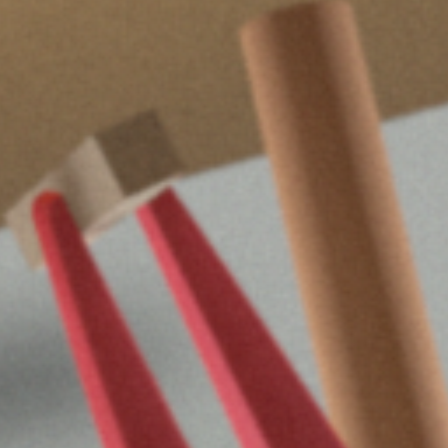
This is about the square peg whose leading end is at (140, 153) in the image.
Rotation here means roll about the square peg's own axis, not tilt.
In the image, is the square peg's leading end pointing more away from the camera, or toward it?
Toward
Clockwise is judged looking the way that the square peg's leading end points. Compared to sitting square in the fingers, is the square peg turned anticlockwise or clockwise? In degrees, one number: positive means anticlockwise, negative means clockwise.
11.6
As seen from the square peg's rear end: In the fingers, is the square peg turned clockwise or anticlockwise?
Anticlockwise
